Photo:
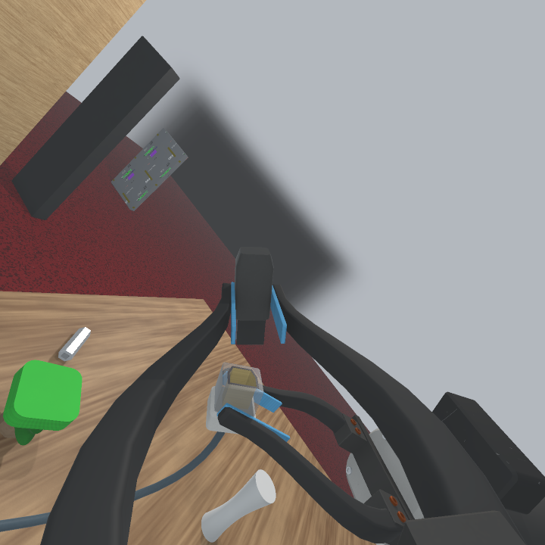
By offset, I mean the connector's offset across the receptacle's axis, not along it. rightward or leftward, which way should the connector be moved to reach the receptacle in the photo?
rightward
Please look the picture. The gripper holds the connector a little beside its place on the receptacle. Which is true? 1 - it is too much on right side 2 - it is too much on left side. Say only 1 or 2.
2
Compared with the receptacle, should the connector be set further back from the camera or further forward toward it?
Further forward
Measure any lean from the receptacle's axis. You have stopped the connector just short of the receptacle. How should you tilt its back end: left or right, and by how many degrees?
Right, 14°
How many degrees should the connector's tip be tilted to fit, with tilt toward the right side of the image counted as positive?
-14°
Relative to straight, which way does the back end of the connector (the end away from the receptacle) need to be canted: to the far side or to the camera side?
Far side
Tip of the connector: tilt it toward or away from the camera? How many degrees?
Toward, 5°
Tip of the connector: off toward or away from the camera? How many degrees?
Away, 5°
